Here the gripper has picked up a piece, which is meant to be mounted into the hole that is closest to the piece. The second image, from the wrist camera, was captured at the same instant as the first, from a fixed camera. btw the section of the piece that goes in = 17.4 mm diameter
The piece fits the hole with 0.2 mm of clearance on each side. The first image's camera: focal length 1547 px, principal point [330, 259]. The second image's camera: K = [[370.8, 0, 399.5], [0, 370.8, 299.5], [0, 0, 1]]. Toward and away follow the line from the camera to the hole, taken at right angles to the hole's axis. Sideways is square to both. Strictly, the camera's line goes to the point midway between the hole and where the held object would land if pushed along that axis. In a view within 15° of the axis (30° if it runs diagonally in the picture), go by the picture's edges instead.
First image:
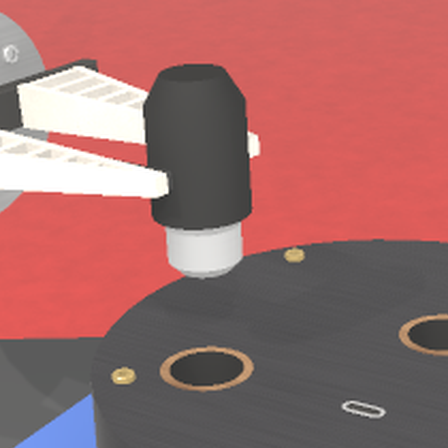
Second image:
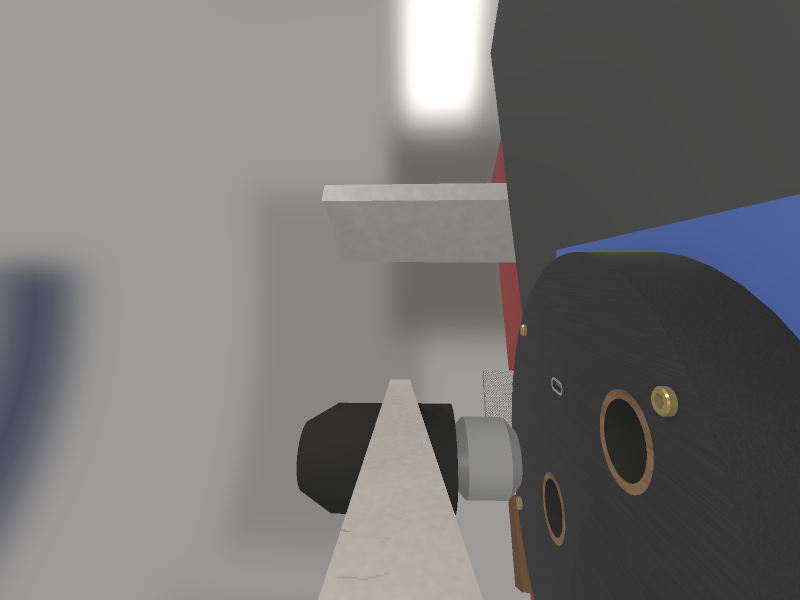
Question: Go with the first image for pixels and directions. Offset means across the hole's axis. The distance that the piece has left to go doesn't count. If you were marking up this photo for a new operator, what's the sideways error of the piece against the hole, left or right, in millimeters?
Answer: Right, 1 mm
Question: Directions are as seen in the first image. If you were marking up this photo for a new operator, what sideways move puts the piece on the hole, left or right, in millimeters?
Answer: Left, 1 mm
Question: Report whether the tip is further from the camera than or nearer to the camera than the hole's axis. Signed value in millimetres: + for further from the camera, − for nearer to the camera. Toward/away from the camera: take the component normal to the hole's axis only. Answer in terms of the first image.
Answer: 4
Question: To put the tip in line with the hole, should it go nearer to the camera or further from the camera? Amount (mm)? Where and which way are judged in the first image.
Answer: 4 mm nearer
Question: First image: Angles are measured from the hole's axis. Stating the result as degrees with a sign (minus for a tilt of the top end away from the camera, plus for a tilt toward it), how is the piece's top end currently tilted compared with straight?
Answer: -2°
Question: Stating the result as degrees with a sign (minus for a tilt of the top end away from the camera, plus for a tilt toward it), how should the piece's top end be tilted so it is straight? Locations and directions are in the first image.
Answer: +2°
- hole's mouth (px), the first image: [206, 368]
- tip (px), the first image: [206, 267]
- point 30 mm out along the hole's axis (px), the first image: [200, 253]
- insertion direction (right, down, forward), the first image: [0.01, 0.91, 0.41]
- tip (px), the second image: [514, 457]
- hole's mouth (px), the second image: [623, 439]
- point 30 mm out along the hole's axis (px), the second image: [487, 434]
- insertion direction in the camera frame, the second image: [1.00, 0.01, -0.07]
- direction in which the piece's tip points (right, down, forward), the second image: [1.00, 0.00, -0.03]
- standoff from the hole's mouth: 24 mm
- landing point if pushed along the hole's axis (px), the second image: [626, 461]
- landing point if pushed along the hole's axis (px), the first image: [210, 359]
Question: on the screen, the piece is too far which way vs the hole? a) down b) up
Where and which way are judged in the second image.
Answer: a
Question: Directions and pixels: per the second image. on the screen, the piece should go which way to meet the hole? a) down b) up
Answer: b
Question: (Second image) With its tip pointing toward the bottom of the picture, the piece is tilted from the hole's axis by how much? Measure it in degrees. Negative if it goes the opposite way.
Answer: -1
